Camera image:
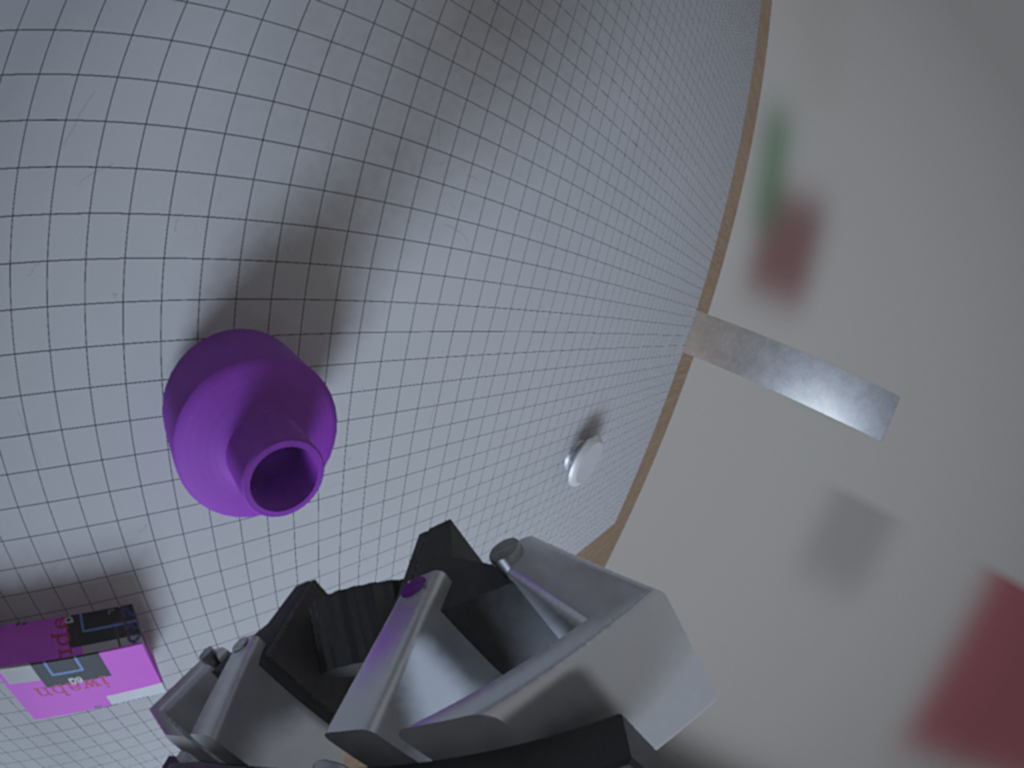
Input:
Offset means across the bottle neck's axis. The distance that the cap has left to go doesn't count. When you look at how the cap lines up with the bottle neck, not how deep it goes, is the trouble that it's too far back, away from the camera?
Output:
Yes
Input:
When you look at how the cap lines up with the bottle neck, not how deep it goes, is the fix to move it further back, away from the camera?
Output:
No
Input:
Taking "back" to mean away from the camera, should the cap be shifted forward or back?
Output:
forward
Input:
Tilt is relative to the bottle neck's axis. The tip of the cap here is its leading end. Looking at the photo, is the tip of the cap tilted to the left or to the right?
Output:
To the right.
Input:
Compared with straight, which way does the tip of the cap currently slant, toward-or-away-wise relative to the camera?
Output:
Toward the camera
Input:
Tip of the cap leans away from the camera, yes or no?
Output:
No
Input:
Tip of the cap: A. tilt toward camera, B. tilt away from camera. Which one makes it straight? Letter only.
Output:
B
